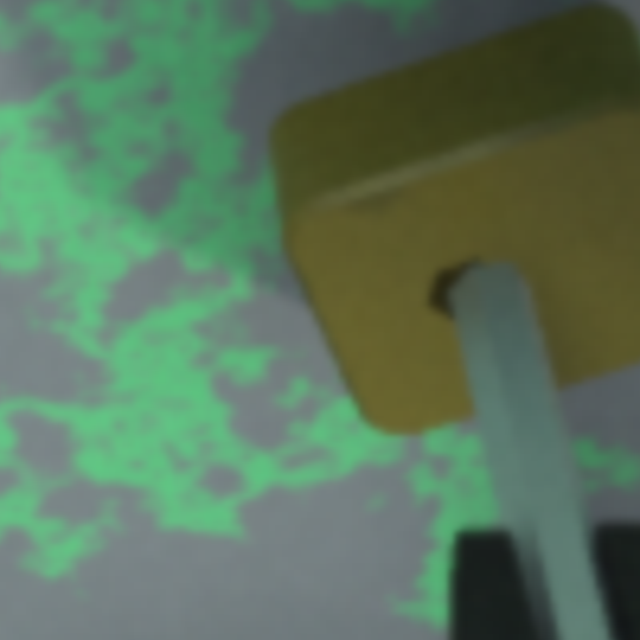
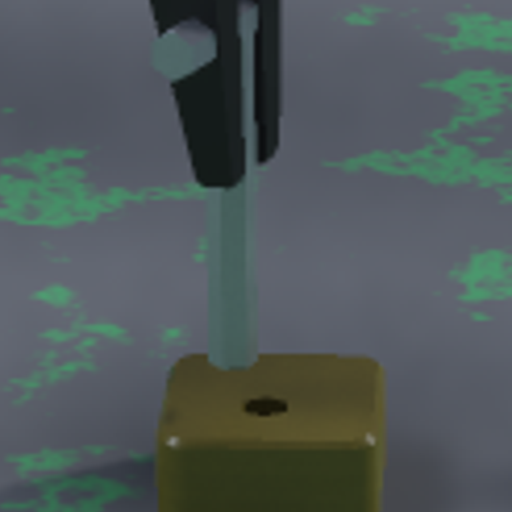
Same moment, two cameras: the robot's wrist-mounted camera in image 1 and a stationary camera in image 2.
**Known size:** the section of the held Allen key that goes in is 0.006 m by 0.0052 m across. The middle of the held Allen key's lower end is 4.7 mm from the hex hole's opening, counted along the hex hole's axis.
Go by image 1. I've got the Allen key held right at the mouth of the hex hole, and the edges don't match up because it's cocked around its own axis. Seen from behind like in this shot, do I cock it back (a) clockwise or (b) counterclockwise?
b

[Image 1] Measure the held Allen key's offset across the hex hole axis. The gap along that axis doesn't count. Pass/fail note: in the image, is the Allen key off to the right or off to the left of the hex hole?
Off to the right

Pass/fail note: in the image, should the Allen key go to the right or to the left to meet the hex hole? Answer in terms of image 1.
To the left

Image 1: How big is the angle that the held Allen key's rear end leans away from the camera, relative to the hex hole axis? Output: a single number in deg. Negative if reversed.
0

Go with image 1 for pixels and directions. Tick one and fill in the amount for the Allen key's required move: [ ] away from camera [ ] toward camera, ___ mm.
Away from camera, 4.1 mm
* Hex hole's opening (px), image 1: [466, 291]
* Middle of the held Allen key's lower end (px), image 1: [488, 287]
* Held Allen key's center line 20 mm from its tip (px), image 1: [536, 486]
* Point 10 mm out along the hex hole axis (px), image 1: [487, 382]
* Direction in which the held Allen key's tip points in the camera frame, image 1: [-0.02, -0.55, 0.83]
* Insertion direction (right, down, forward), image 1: [-0.02, -0.55, 0.83]
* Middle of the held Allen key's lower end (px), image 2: [233, 364]
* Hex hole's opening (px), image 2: [264, 406]
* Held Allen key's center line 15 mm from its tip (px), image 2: [231, 246]
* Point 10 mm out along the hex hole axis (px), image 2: [263, 329]
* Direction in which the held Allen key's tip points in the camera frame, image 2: [0.00, 0.88, 0.47]
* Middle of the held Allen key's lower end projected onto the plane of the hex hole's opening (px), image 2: [233, 400]
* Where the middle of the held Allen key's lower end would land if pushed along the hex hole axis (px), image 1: [478, 246]
